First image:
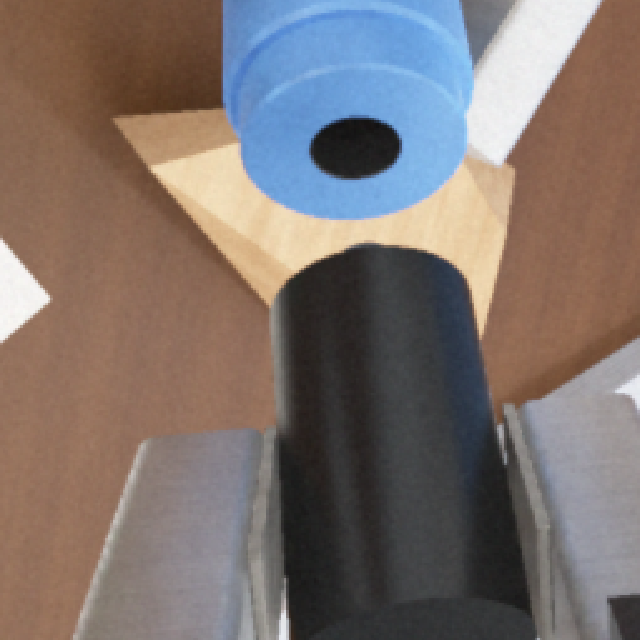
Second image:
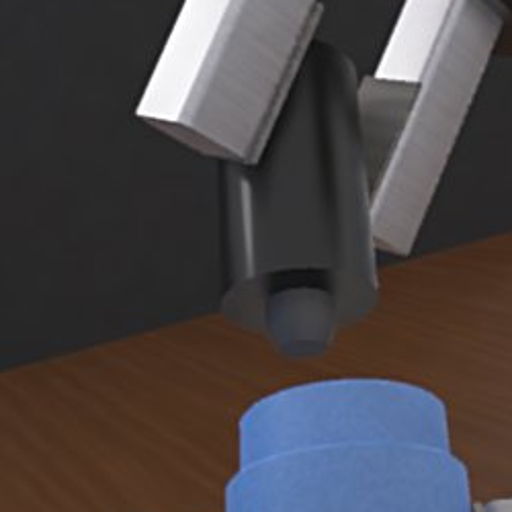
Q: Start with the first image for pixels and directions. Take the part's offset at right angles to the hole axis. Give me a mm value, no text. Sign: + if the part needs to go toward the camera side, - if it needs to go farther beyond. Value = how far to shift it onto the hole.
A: 5
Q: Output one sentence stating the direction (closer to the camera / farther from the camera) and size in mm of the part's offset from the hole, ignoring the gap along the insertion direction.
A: The part is 5 mm farther from the camera.
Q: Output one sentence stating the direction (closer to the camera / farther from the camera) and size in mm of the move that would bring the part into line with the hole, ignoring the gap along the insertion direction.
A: Move it 5 mm closer to the camera.
